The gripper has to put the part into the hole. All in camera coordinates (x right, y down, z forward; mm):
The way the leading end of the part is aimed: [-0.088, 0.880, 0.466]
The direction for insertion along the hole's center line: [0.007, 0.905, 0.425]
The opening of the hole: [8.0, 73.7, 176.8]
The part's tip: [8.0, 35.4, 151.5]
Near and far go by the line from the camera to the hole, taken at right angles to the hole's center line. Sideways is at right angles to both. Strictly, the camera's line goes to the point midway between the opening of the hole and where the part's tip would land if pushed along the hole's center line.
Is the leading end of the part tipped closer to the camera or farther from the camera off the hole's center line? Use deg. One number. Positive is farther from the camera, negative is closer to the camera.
+2
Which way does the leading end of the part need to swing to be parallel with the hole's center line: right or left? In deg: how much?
6° right
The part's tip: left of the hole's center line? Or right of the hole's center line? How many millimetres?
0.7 mm right
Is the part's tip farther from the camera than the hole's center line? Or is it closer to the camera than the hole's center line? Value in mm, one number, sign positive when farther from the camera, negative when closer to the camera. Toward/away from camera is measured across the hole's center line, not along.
-6.6
